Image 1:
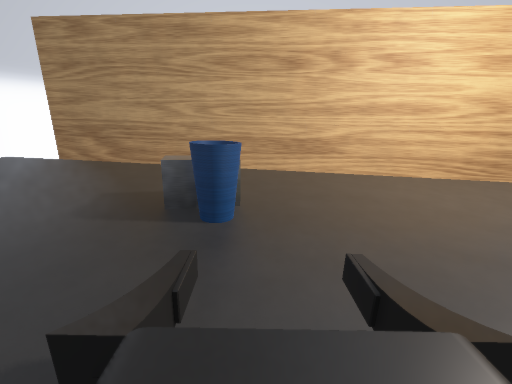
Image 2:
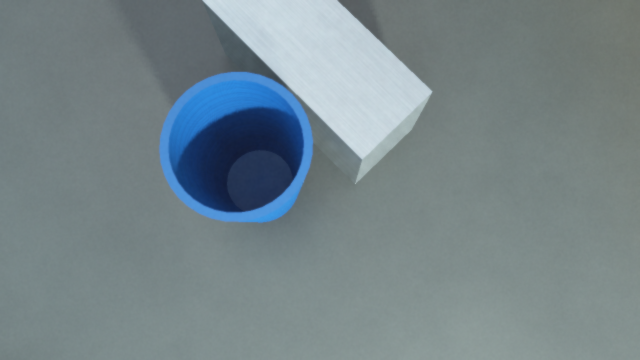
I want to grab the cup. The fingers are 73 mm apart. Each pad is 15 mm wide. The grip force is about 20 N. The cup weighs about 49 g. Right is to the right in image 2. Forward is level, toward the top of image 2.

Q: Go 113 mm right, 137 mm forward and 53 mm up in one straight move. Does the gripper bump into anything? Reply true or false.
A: false
